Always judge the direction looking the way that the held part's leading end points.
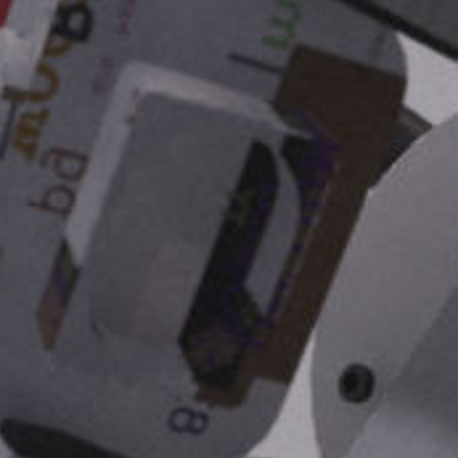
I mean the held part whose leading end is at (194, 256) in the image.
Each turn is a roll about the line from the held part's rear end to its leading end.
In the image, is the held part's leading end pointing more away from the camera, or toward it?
toward
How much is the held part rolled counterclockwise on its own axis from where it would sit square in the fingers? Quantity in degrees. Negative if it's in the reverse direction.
-10.7
